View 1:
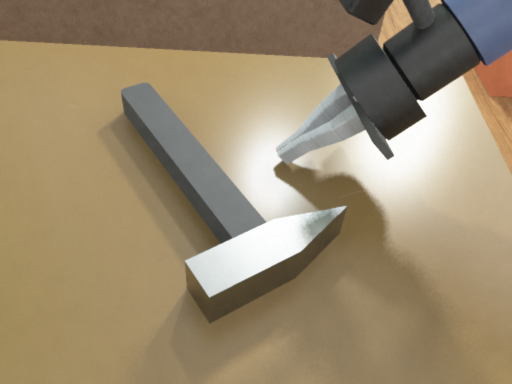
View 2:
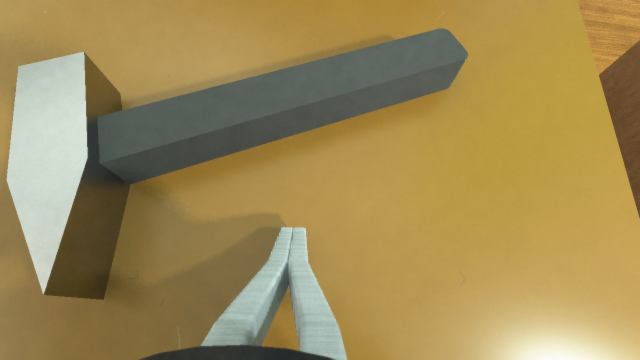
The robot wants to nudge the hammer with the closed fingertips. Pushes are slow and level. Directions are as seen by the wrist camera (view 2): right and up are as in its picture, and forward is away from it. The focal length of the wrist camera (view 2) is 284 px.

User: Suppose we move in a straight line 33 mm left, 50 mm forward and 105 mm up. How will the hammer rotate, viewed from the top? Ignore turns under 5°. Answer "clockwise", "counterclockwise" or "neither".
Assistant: counterclockwise

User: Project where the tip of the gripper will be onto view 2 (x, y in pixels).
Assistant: (246, 48)

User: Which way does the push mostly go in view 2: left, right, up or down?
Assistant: up

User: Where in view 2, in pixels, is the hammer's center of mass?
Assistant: (100, 144)
